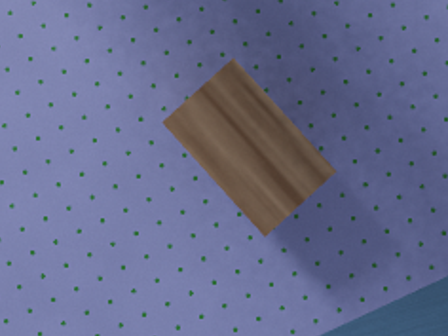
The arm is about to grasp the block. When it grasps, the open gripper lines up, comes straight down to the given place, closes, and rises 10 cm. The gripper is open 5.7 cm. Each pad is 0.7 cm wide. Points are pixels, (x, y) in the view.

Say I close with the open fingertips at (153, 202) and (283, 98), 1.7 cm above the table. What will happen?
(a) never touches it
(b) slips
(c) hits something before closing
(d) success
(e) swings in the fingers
d
